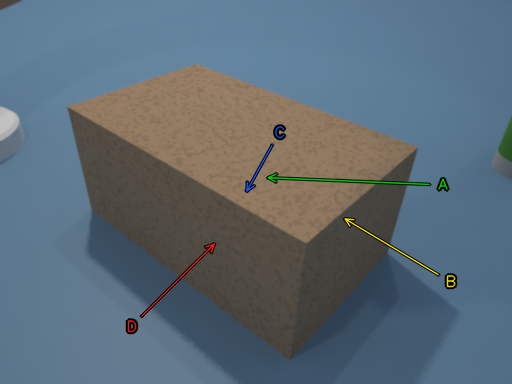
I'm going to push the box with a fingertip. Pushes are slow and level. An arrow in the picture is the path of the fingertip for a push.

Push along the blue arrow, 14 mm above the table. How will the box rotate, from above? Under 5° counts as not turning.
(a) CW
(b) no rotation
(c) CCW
b
